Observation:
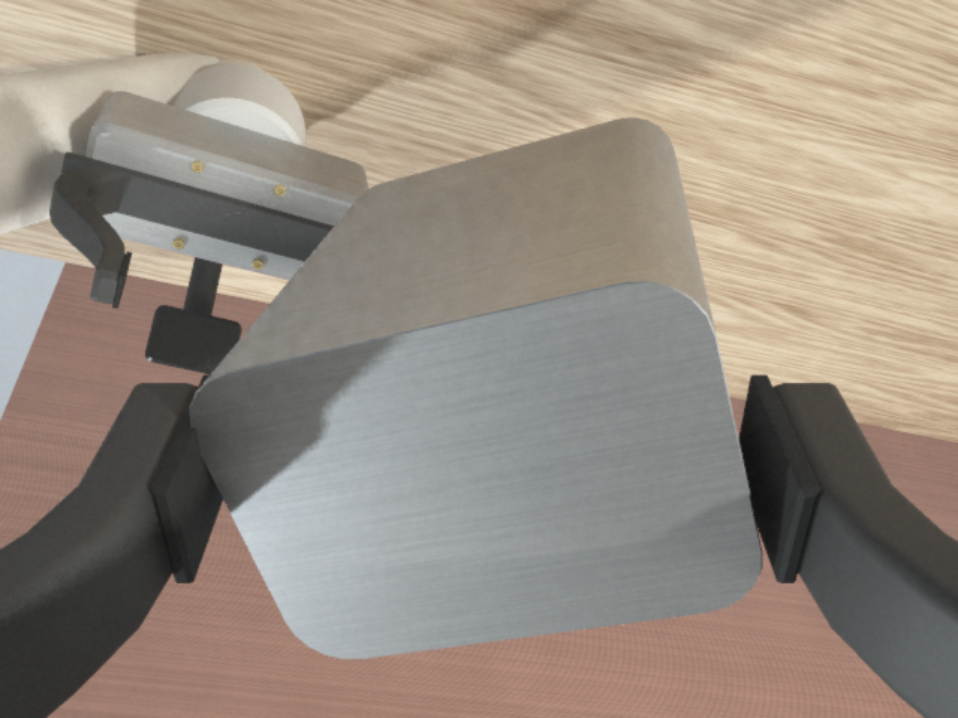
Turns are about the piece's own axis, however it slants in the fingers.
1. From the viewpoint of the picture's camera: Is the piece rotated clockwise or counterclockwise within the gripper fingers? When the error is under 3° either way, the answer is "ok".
counterclockwise
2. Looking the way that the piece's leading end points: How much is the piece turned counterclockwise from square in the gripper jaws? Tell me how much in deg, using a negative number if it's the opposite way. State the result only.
17
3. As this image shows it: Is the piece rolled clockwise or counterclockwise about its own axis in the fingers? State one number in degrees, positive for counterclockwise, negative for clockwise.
17
